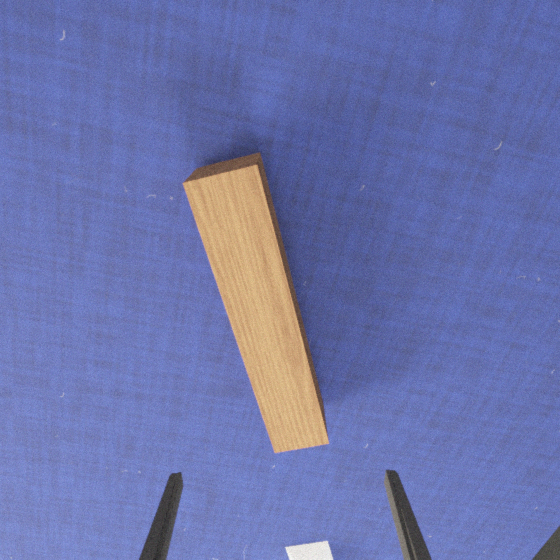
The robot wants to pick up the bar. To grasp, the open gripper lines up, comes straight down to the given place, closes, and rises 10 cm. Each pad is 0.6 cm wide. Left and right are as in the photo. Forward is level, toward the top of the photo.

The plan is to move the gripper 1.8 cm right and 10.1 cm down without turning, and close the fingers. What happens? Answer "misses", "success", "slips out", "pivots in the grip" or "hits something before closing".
hits something before closing

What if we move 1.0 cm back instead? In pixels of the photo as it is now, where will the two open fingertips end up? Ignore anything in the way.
(185, 499) and (381, 496)

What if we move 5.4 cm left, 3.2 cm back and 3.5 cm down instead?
(81, 459) and (231, 457)
